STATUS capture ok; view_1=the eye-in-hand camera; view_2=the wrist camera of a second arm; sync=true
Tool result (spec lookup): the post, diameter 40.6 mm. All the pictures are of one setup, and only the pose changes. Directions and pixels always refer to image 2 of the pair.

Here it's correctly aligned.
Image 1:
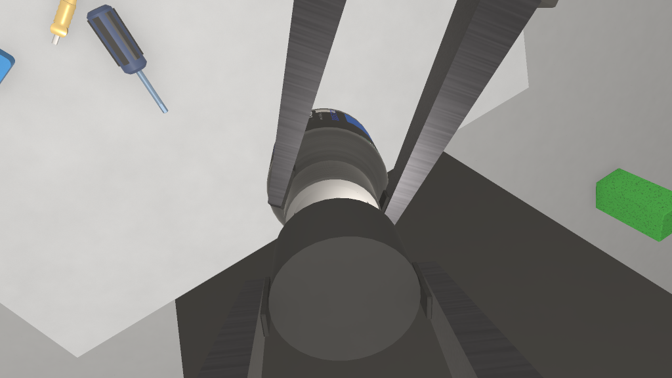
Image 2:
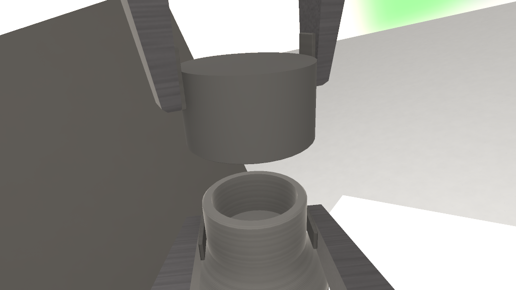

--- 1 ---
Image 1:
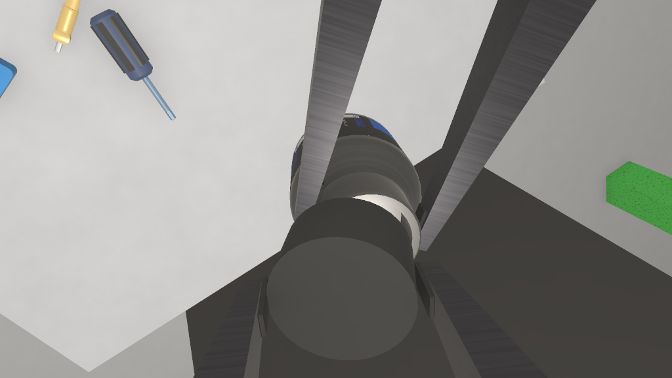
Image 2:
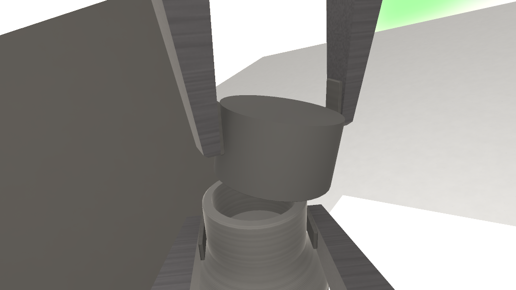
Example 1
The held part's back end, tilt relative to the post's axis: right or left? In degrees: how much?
Right, 10°
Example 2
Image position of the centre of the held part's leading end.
(272, 173)
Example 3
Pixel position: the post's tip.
(254, 194)
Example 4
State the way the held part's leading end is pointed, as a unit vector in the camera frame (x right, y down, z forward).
[-0.12, 0.94, 0.32]
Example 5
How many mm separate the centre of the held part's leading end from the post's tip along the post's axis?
6.9 mm

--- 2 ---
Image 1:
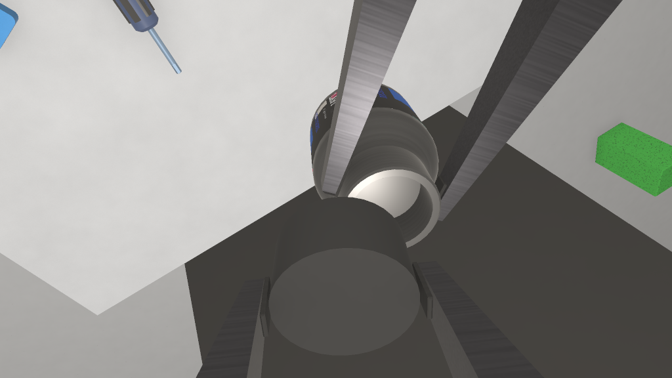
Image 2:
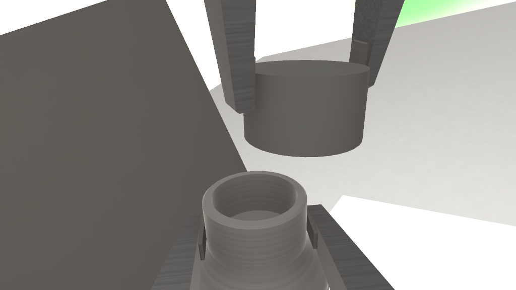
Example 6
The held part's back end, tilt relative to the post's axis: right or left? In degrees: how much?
Right, 2°
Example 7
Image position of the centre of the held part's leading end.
(302, 134)
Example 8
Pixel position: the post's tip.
(254, 194)
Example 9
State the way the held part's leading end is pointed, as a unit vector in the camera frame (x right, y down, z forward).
[0.02, 0.93, 0.36]
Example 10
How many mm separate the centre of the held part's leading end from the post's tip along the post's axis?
20.0 mm
